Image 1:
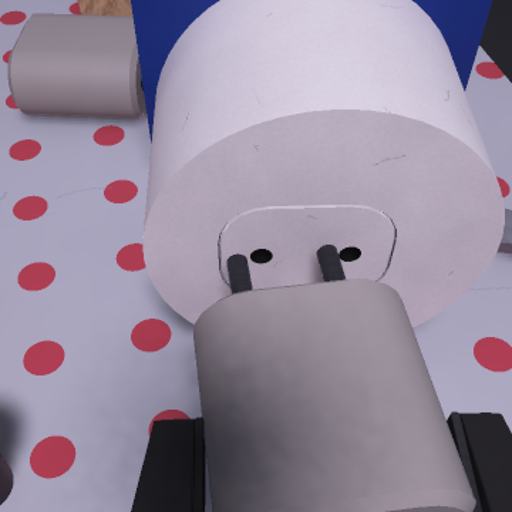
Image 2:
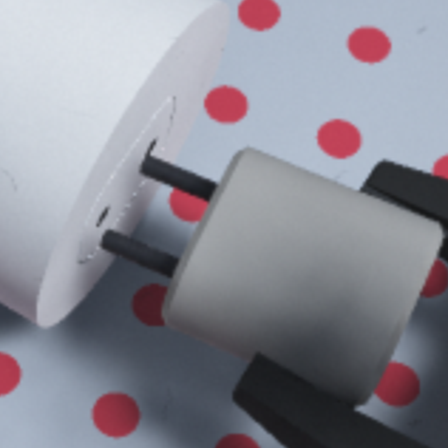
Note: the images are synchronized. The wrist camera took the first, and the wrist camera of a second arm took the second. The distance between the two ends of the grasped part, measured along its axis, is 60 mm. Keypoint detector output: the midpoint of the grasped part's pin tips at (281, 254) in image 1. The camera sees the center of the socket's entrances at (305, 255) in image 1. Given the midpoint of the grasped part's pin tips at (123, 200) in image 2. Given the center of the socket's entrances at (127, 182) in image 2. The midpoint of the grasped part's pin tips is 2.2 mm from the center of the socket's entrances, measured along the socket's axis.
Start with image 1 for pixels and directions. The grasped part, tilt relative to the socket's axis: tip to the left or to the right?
Left

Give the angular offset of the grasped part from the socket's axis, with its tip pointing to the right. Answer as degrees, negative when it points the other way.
-6

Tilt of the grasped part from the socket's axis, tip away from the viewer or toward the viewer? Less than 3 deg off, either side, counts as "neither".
neither

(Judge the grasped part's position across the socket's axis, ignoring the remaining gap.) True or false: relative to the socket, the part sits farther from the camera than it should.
False
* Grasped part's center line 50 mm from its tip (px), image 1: (333, 478)
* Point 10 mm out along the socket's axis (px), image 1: (309, 292)
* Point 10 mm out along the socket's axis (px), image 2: (168, 205)
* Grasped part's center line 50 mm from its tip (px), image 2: (355, 298)
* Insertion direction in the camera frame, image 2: [-0.83, -0.51, 0.21]
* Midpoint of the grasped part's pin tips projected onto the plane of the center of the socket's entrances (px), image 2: (114, 195)
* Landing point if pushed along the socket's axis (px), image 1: (280, 247)
